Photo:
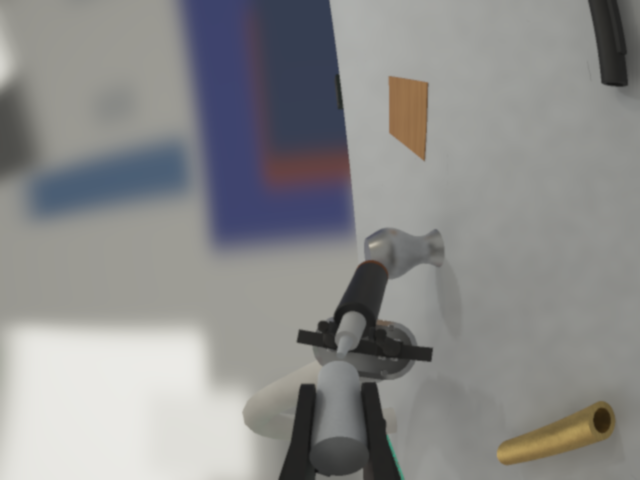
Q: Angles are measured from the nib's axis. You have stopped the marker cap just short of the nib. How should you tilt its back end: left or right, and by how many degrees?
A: Left, 11°
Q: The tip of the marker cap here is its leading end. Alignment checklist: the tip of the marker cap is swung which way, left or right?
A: left
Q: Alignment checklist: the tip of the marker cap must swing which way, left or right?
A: right
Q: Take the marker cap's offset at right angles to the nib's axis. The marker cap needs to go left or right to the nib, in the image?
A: Left
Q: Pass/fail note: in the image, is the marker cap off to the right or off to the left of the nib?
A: Off to the right
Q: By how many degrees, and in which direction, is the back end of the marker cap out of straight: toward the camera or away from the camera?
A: 17°, toward the camera
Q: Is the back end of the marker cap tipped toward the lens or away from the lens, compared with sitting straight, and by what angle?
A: Toward the lens, 17°
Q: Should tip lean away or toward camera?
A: toward
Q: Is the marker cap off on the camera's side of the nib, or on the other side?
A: the other side
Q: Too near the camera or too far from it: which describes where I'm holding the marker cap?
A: Too far from it.
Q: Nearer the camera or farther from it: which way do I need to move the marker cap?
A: Nearer the camera.
